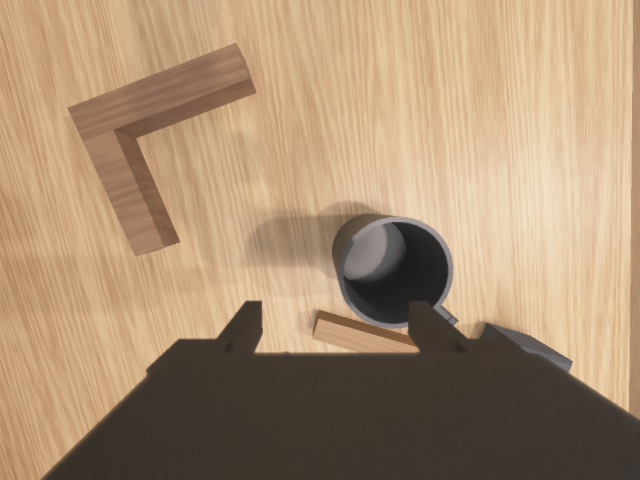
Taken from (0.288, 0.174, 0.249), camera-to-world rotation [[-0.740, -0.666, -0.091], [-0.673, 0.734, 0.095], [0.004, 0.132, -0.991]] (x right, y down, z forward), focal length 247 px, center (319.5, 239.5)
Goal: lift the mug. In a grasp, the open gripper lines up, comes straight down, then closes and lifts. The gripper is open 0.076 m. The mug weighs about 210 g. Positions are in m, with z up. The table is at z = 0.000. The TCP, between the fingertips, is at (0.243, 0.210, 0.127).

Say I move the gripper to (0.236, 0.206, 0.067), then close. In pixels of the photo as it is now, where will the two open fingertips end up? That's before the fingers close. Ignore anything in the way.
(291, 283) and (390, 283)

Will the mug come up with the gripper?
Yes.

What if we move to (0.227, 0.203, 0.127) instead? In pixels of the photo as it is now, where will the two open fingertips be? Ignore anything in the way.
(294, 325) and (439, 325)

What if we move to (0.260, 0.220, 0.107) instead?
(237, 296) and (364, 296)
